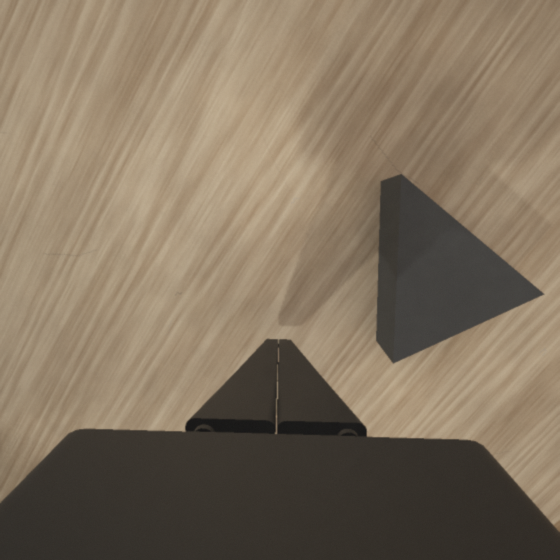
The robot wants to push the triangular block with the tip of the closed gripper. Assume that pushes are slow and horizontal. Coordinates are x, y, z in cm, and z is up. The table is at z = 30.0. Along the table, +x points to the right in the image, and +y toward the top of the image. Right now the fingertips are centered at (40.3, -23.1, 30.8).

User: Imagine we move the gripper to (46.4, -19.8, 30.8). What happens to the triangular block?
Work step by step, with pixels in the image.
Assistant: The push goes from (278, 343) to (403, 281).
In the image, it goes mostly right.
The center of mass is at (432, 275). Projected to the push's height, it's at (427, 274).
The push's line passes through the center of mass.
Pushing right, through the center of mass, slides it with almost no turn.
Answer: It slides along with almost no turn.
